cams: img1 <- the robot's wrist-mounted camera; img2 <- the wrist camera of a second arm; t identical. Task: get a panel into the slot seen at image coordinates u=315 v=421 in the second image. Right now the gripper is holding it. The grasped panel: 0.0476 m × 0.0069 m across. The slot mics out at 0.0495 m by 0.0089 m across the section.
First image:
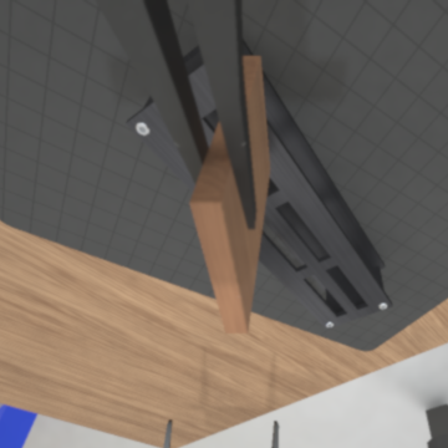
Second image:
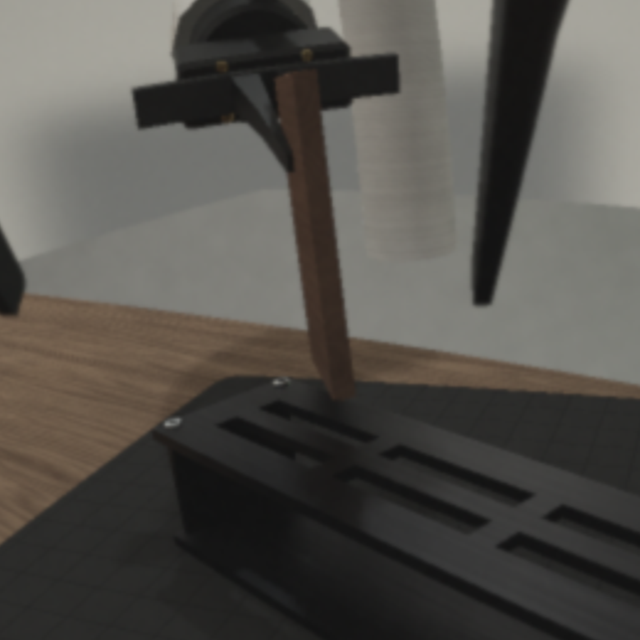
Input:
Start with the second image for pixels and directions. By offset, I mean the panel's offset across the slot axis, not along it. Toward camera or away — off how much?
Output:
22.4 mm away from the camera.
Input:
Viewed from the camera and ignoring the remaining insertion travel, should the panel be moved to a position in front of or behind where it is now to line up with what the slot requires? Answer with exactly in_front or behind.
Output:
in_front
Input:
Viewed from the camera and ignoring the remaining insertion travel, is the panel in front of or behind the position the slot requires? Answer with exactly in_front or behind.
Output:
behind
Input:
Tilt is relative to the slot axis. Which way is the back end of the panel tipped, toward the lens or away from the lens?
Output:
Away from the lens
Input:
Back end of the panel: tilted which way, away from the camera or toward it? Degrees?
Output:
Away from the camera, 2°
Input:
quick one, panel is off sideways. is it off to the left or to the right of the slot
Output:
to the right
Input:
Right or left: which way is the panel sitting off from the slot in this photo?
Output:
right
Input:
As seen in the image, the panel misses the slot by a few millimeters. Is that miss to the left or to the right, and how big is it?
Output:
To the right, 6.9 mm
